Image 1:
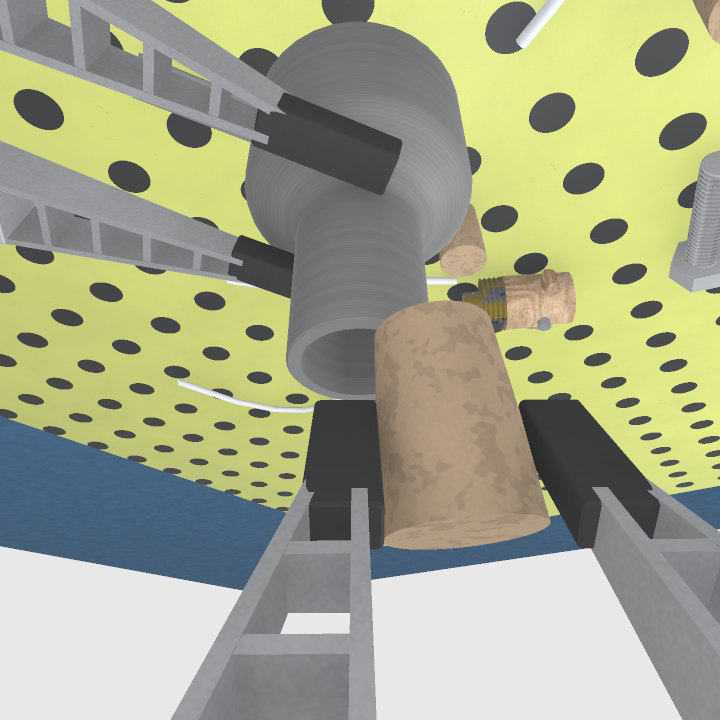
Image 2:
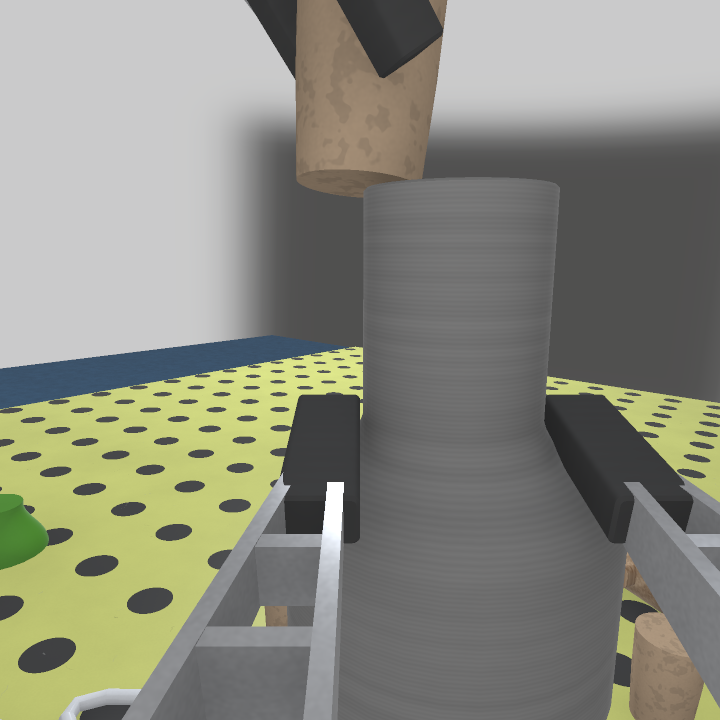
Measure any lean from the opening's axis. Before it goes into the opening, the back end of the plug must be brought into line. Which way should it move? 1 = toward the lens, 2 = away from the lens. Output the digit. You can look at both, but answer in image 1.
1
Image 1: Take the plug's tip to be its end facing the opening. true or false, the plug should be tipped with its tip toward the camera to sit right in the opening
false
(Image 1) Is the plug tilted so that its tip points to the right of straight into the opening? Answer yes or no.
no
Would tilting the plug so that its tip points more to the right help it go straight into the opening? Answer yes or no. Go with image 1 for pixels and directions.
yes
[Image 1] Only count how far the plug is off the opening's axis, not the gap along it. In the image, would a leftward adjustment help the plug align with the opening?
Yes
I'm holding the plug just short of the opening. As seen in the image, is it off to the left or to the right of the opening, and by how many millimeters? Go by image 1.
To the right, 15 mm
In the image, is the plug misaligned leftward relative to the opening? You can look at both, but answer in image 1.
No
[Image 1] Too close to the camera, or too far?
Too close.
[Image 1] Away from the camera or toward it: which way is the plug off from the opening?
toward
